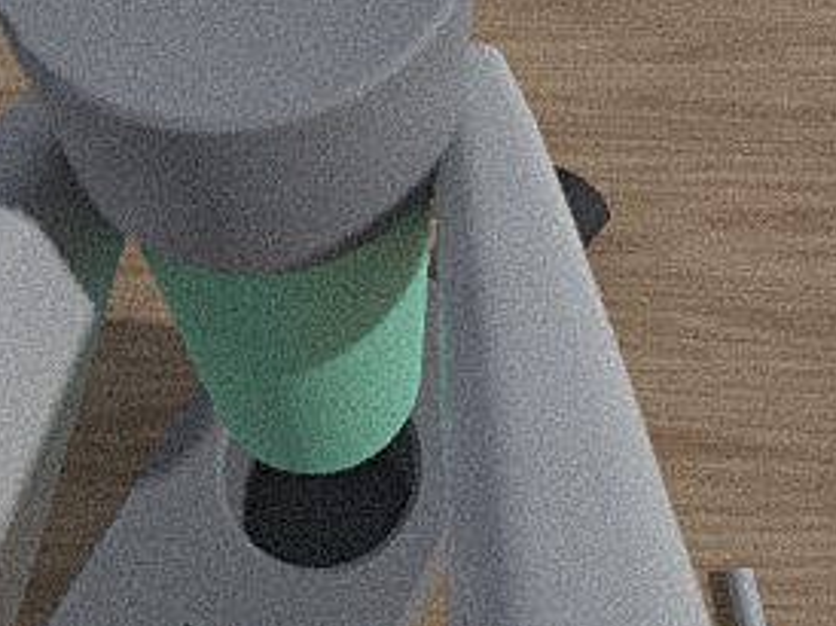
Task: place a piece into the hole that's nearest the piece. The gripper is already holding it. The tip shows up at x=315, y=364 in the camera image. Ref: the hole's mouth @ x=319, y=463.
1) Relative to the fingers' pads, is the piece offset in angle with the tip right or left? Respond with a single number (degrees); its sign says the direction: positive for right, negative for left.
-1
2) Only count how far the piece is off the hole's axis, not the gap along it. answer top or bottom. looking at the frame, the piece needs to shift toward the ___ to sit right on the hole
bottom
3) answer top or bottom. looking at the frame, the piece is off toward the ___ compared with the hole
top
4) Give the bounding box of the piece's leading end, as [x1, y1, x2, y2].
[210, 265, 420, 473]
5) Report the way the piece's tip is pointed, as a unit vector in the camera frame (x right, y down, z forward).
[-0.01, 0.52, 0.85]
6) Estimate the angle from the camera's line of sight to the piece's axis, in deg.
17°
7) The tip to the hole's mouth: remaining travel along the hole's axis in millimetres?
Unclear from nearly end-on: about 10 to 29 mm. A side view would help.
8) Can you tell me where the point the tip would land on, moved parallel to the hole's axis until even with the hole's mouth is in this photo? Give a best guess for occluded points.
x=325, y=418
